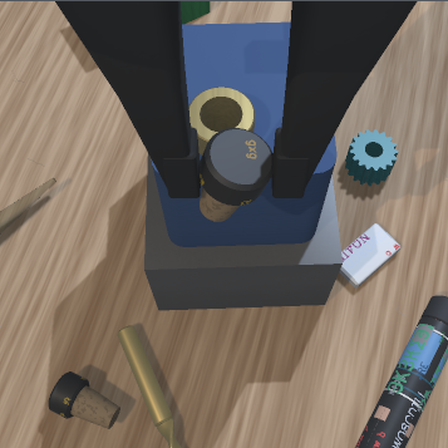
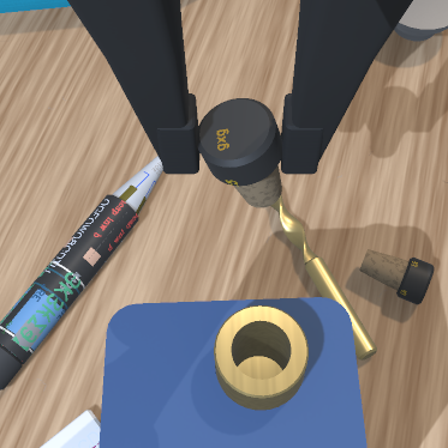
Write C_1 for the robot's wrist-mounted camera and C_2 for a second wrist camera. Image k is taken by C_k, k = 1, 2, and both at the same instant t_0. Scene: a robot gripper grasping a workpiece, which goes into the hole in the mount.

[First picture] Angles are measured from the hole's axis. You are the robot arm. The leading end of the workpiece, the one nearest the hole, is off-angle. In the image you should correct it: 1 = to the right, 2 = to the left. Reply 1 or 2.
1
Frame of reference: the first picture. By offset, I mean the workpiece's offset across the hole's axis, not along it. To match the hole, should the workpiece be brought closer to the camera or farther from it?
Farther
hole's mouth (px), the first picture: (221, 113)
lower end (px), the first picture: (216, 205)
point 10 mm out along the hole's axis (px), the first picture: (220, 93)
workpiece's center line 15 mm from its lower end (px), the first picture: (230, 177)
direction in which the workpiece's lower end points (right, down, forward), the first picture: [-0.24, 0.46, 0.85]
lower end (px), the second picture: (262, 190)
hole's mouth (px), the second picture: (261, 349)
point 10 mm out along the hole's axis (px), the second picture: (262, 332)
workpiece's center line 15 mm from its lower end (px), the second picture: (246, 155)
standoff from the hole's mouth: 8 mm
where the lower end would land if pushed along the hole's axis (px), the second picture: (261, 208)
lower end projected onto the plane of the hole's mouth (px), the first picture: (217, 219)
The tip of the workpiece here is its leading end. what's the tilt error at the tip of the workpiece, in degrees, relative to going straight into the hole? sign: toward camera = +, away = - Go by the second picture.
-2°
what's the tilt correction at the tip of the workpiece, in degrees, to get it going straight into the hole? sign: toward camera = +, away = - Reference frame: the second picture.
+2°
